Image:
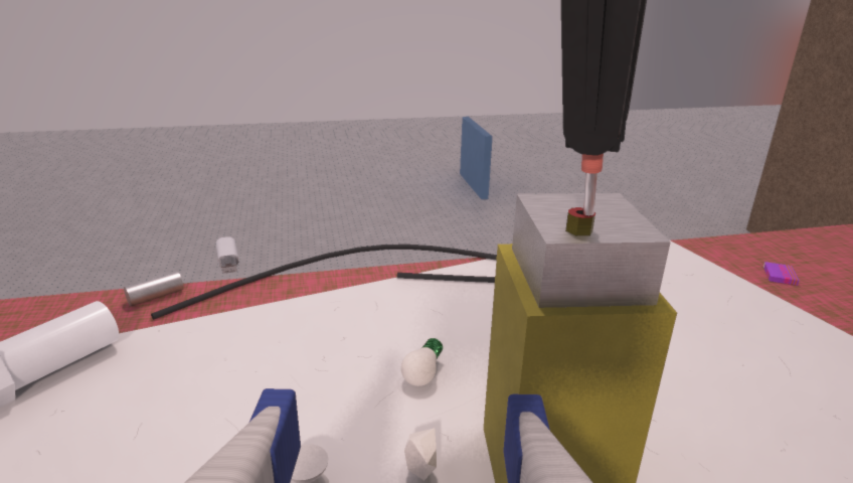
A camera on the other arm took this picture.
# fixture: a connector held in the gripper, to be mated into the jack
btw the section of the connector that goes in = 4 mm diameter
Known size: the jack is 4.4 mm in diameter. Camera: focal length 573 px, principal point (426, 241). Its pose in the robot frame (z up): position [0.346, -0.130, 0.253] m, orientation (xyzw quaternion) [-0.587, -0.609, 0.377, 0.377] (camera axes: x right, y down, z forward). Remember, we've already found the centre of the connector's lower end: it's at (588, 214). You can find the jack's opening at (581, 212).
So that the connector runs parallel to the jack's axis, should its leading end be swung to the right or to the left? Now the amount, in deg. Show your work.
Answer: Leading end at (588, 214)
20 mm back along its center line: (592, 164)
If it were straight, that would be at (596, 162)
The difference has a component of 3.9 px to the left
At about 2.95 px/mm, that's 3.9 / 2.95 = 1.3 mm
Its rear end leans asin(1.3 / 20) = 4° that way, so its leading end points to the right
=> 4 deg left
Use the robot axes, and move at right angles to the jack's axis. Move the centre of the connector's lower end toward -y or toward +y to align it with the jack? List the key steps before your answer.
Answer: Move to the right ≈ -2.4 mm, along [0.27, 0.96, 0.00]
Move away from the viewer ≈ 1.9 mm, along [-0.96, 0.27, 0.00]
y: -2.4 × 0.96 + 1.9 × 0.27 = -1.8 mm
=> -y
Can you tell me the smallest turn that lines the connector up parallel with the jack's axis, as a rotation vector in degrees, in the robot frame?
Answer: [-5, -5, 0]
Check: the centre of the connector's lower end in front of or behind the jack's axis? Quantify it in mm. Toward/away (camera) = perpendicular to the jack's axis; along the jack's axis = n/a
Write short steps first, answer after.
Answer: Leading end at (588, 214), jack at (581, 212)
Gap along the axis ≈ 0.3 mm
Pushed straight in, it lands at (588, 215)
Its miss has a component of 1.9 px toward the viewer
Scale that way ≈ 1.0 px/mm
Offset = 1.9 / 1.0 = 1.9 mm
=> 1.9 mm in front
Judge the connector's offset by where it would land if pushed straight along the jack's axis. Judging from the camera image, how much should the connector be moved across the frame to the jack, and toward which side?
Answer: 2.4 mm toward the left
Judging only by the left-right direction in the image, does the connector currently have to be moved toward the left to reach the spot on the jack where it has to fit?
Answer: Yes
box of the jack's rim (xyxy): [575, 210, 587, 214]
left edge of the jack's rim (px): (575, 211)
